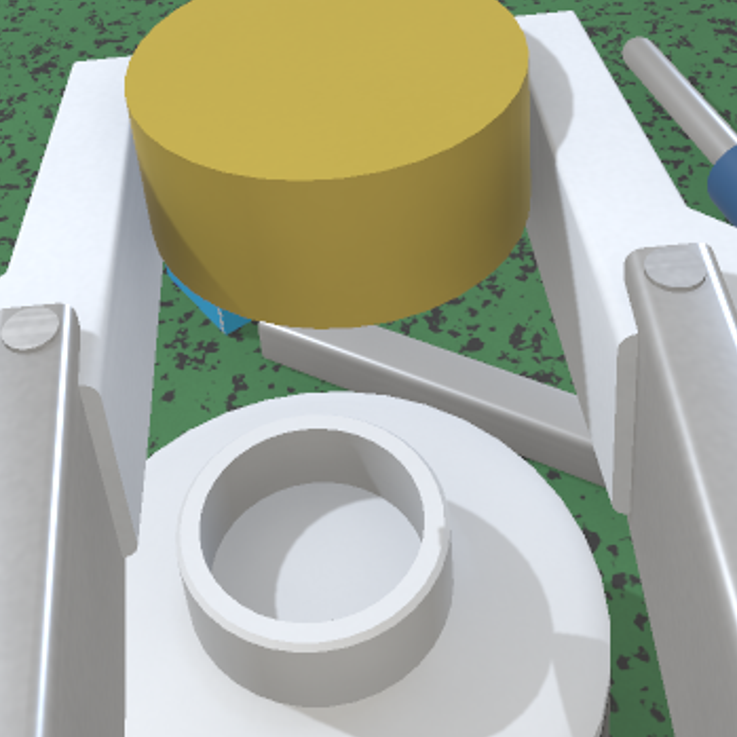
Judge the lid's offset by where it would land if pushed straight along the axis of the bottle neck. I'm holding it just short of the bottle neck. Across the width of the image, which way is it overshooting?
To the right.
